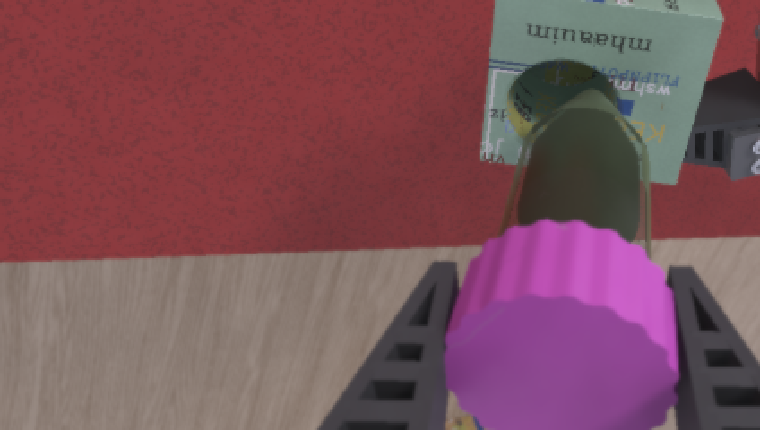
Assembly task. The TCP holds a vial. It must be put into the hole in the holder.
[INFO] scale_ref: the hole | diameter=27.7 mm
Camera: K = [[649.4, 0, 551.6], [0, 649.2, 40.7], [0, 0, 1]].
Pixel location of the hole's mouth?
(561, 110)
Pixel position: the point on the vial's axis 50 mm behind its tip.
(572, 254)
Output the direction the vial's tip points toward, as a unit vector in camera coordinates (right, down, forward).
[0.12, -0.45, 0.89]
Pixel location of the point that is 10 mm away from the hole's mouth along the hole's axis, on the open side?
(560, 135)
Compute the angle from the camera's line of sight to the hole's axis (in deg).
35°
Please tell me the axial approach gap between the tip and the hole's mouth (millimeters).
1.3 mm
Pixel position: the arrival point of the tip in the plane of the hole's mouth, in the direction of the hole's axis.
(592, 97)
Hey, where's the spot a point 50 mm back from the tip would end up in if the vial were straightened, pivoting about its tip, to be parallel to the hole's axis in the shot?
(596, 264)
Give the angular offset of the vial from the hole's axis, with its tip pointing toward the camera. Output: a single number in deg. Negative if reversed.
-2
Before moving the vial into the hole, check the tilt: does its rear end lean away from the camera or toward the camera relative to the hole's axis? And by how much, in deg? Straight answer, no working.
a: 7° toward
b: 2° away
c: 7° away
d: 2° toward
d
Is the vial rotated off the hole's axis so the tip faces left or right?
Right
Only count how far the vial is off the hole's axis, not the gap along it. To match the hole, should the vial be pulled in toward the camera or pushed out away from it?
Pushed out
